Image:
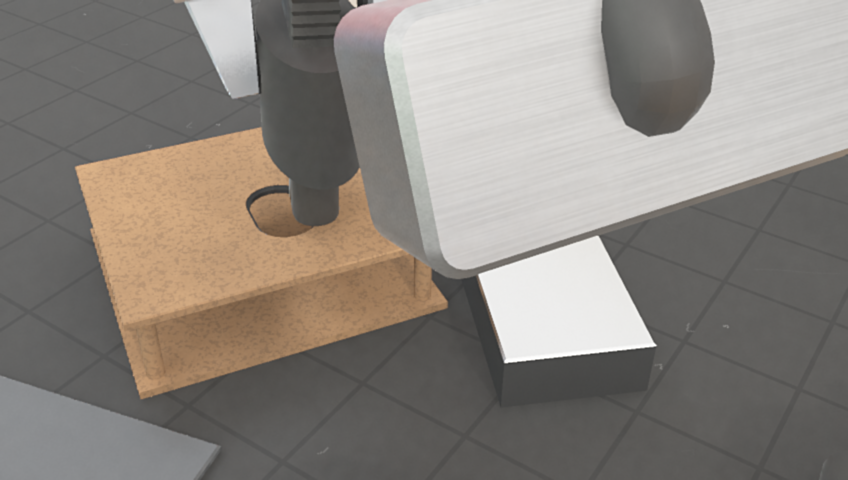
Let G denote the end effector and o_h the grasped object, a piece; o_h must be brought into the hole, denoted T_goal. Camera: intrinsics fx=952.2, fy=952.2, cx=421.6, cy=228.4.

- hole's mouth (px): (281, 210)
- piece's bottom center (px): (314, 205)
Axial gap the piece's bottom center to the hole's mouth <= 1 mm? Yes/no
yes
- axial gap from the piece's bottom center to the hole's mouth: 0.8 mm
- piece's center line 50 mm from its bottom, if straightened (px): (302, 45)
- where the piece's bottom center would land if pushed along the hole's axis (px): (314, 207)
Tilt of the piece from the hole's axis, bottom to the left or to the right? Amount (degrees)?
left, 2 degrees
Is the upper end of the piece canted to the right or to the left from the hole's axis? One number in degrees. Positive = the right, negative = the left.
2
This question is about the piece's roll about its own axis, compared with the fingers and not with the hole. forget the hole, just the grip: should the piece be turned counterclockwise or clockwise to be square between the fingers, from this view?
counterclockwise
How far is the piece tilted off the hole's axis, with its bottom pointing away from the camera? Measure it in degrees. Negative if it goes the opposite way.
-1
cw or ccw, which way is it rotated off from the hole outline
cw
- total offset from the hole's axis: 9.4 mm
